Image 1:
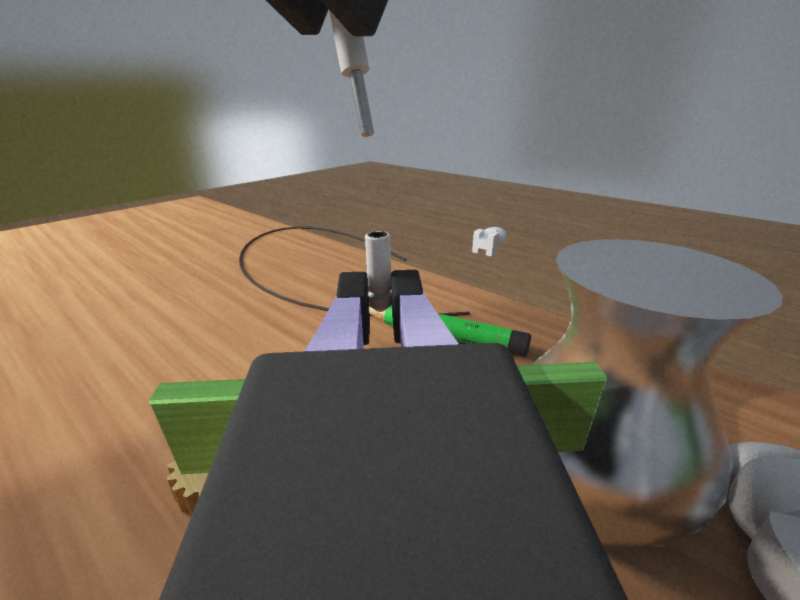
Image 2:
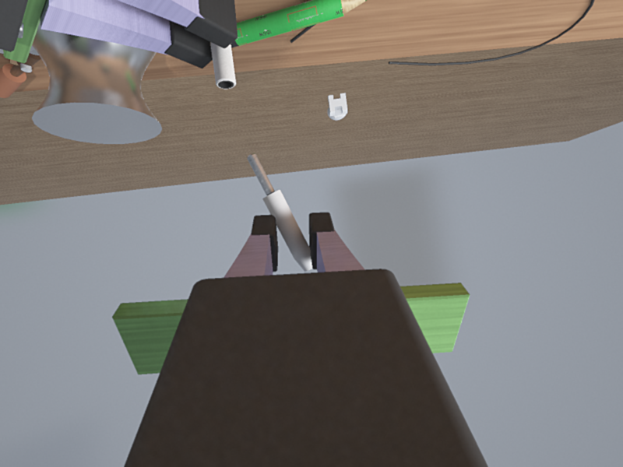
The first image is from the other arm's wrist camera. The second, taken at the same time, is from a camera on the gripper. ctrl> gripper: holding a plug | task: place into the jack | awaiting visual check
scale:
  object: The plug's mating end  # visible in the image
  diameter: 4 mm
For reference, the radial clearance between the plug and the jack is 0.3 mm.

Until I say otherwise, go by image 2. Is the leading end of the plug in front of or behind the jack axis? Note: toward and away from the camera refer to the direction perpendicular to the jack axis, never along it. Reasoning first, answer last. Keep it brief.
Image 2: tip at (250, 155), jack at (226, 84)
Image 1: tip at (367, 135), jack at (377, 234)
Let g be the gap along the axis, d the offset away from image 2's camera, and s the offset to the right in image 2
s ≈ 6.0 mm
In image 2 it looks 26.4 mm out along the axis: 0.88 g + 0.47 d - 0.01 s = 26.4
In image 1 it looks -1.6 mm across the axis (right is positive): 0.78 d - 0.63 s = -1.6
Solving: g = 28.6 mm, d = 2.8 mm
Answer: Behind

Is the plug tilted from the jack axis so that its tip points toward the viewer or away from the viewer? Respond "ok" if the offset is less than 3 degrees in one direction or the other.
Toward

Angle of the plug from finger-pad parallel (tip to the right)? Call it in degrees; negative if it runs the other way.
-25

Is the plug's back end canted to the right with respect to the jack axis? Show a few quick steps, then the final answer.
Tip at (250, 155)
50 mm back along its center line: (306, 261)
If it were straight, that would be at (267, 276)
The difference has a component of 41.6 px to the right
At about 2.4 px/mm, that's 41.6 / 2.4 = 17.3 mm
Its back end leans asin(17.3 / 50) = 20° that way, so its tip points to the left
Answer: Yes
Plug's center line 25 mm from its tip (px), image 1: (350, 45)
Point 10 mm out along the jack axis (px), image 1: (376, 202)
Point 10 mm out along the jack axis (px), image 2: (229, 109)
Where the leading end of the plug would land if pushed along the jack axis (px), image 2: (241, 87)
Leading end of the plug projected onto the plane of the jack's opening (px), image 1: (372, 228)
